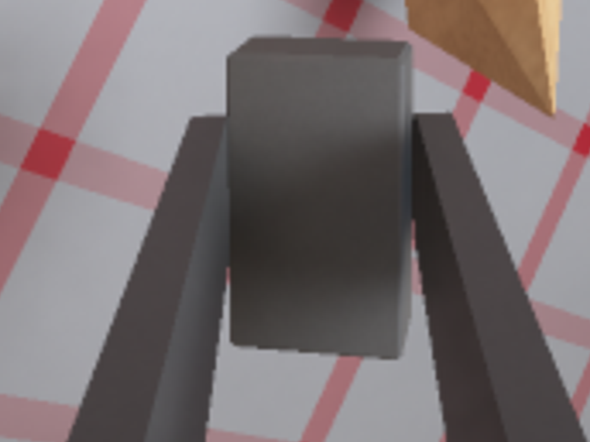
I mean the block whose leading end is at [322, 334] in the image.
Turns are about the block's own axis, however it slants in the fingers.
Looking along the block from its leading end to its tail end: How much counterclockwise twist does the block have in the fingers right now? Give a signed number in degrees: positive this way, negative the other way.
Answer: 11
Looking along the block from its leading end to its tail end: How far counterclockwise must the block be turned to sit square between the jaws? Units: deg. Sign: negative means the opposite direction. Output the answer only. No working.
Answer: -11
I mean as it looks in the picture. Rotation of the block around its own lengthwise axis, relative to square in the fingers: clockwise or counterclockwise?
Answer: Clockwise
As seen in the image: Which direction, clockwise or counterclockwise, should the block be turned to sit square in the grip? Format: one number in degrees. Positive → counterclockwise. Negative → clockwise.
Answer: 11
